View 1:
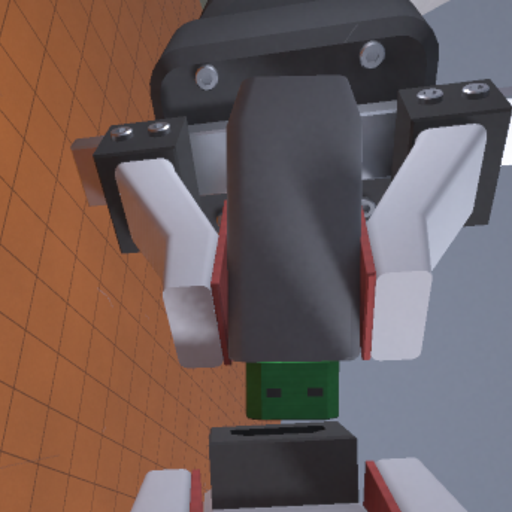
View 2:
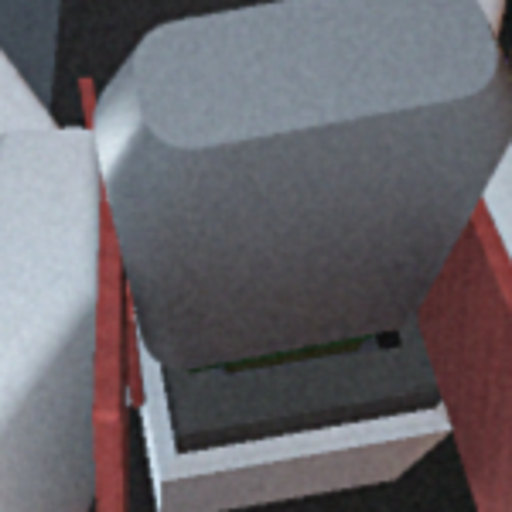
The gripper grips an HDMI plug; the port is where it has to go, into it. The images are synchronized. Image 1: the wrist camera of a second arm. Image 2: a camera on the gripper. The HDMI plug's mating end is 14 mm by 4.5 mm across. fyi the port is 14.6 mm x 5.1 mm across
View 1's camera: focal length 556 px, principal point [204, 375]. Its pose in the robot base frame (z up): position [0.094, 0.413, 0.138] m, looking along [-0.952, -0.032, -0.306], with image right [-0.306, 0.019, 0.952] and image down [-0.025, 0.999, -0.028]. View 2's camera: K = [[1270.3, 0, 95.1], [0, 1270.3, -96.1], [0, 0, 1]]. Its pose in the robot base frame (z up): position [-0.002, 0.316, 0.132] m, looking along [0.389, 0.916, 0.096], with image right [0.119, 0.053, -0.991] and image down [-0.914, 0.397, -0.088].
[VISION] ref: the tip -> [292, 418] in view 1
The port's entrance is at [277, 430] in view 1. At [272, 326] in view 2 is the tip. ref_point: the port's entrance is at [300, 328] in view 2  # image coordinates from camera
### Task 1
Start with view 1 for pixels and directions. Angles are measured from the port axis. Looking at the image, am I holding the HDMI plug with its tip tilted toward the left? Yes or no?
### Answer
Yes
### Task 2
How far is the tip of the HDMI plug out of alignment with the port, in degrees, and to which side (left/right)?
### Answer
2 degrees, left
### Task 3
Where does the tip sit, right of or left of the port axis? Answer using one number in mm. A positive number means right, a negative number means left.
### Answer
2.3
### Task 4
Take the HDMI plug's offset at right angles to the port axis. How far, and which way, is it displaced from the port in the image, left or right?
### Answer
2.3 mm right
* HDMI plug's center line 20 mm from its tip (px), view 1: [292, 286]
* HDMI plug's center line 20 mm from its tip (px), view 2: [283, 251]
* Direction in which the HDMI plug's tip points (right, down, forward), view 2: [0.08, 0.51, 0.85]
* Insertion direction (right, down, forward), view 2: [0.04, 0.52, 0.85]
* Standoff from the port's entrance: 1.9 mm
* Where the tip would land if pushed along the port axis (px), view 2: [270, 332]
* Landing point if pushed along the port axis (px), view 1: [292, 430]
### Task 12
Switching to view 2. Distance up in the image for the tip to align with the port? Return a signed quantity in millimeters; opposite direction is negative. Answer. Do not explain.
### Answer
0.2
